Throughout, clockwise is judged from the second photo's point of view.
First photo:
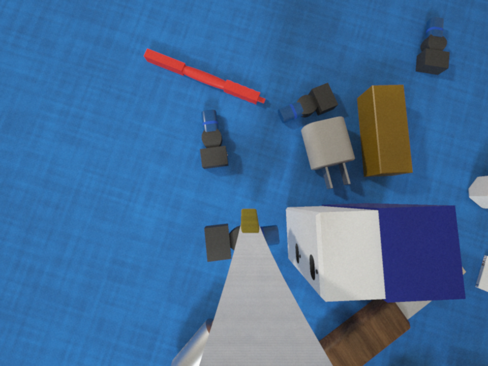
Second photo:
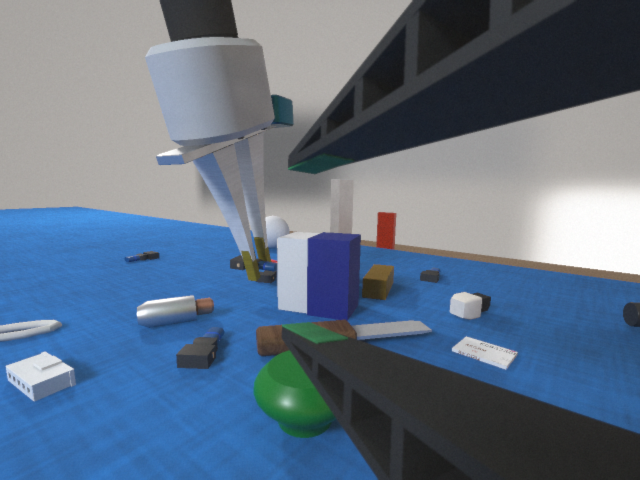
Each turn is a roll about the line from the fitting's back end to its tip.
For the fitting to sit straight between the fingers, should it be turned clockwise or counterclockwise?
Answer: Counterclockwise
